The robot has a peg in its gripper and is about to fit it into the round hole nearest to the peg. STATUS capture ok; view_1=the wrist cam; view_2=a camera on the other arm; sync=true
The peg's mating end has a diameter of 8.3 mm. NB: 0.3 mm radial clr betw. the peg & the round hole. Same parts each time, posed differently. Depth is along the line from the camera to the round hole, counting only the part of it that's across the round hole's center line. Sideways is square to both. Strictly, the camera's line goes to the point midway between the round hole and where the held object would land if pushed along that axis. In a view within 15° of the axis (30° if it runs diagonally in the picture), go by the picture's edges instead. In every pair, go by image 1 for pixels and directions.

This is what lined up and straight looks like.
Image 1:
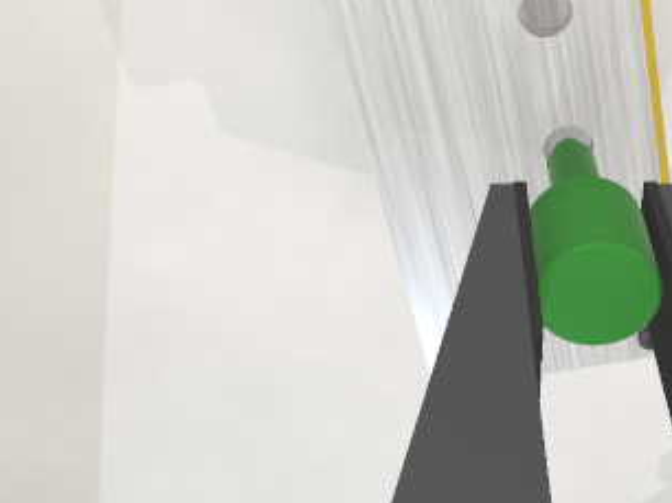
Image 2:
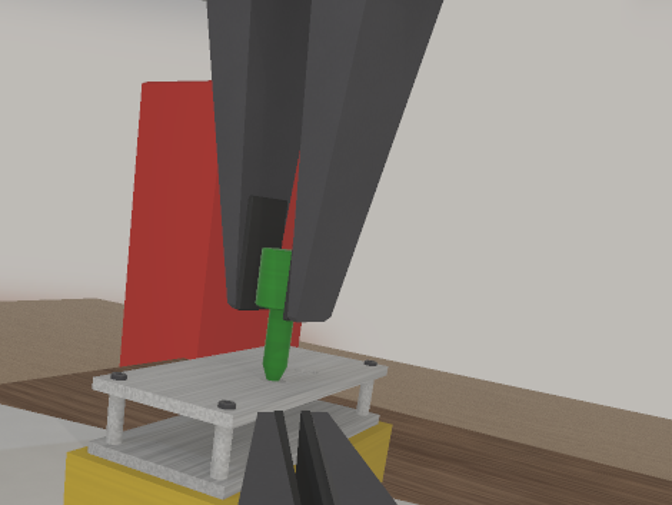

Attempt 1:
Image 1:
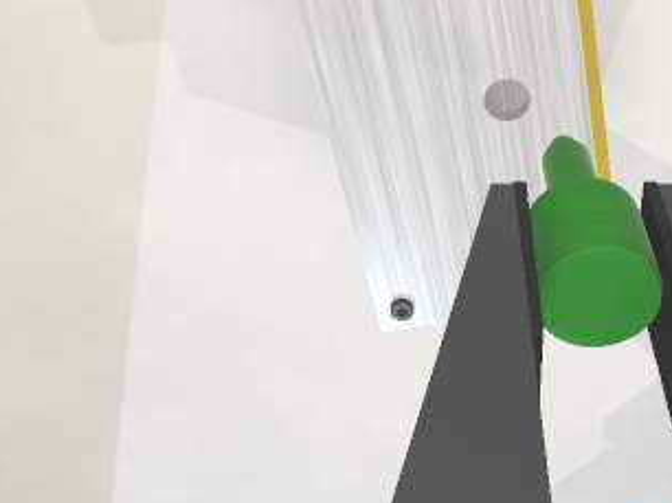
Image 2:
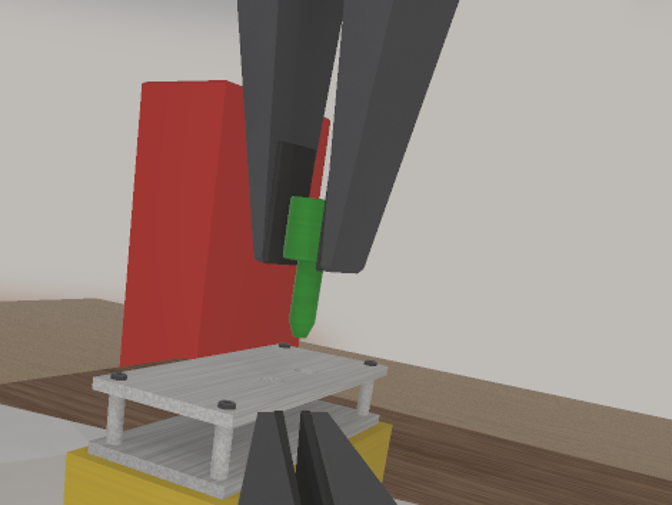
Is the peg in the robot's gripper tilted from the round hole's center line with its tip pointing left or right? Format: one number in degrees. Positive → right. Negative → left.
-1
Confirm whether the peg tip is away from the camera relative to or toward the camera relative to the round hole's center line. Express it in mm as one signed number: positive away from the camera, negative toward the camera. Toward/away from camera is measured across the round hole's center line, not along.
2
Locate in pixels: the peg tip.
x=562, y=146
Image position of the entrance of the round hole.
x=507, y=100

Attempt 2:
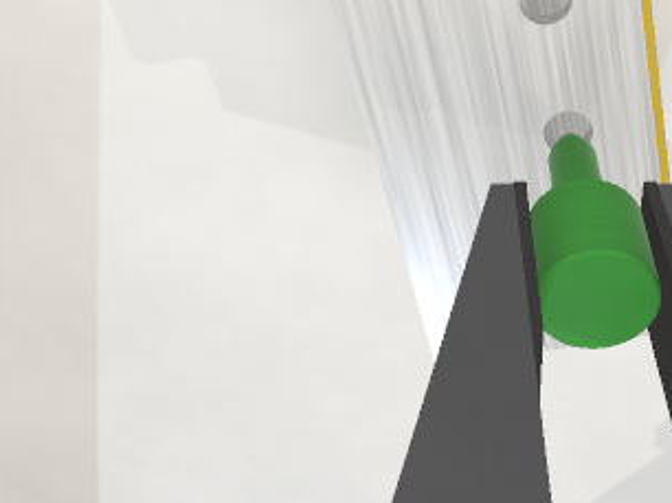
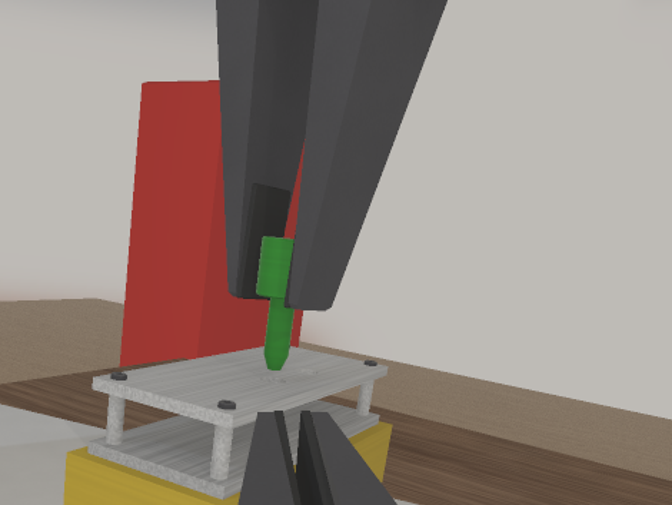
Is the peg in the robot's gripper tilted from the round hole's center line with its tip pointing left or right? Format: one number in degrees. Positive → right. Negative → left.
0
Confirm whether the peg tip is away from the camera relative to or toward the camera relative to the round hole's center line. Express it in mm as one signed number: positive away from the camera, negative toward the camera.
0
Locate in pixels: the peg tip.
x=569, y=144
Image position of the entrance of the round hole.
x=568, y=133

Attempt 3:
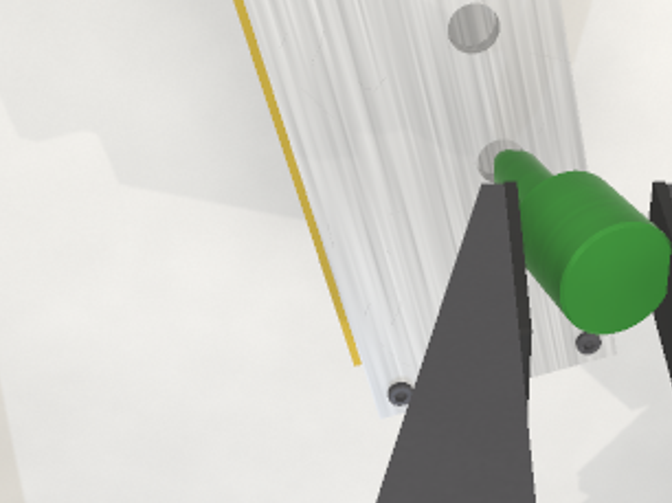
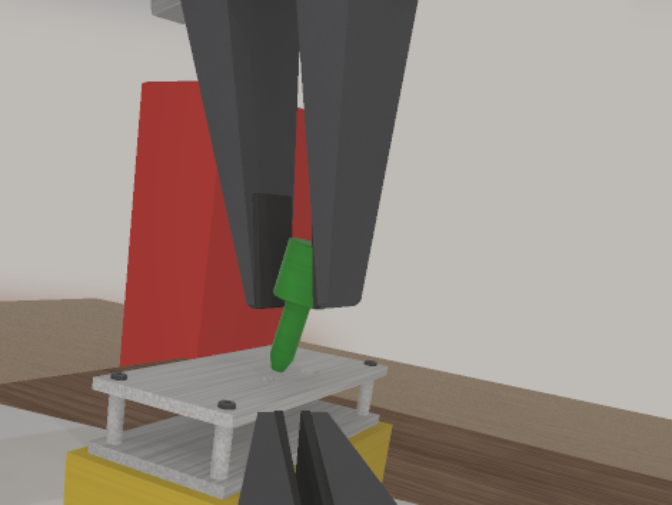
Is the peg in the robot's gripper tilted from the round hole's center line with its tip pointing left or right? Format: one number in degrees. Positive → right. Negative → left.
-10
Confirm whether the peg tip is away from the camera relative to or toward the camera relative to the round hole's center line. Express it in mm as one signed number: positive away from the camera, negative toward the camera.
-2
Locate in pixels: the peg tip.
x=505, y=161
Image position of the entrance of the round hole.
x=501, y=161

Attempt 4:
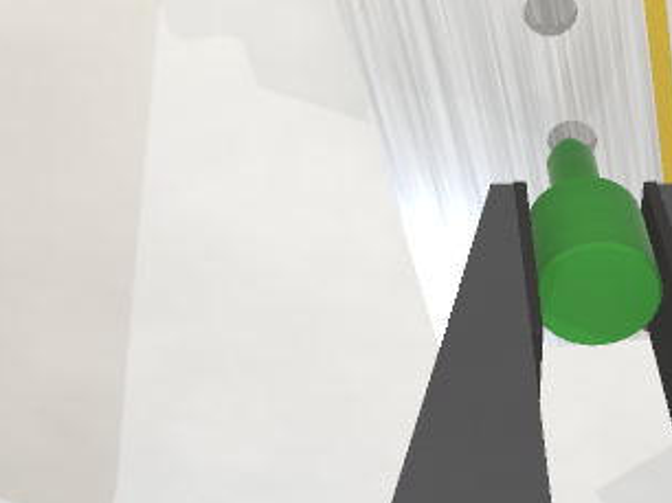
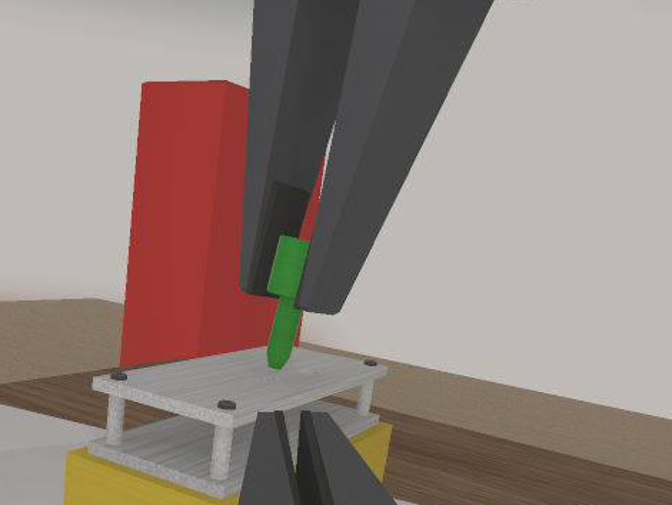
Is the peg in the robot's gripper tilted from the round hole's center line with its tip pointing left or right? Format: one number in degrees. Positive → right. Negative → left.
-5
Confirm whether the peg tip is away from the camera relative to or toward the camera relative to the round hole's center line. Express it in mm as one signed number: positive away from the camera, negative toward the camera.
-1
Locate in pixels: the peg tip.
x=568, y=148
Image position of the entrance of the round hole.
x=572, y=141
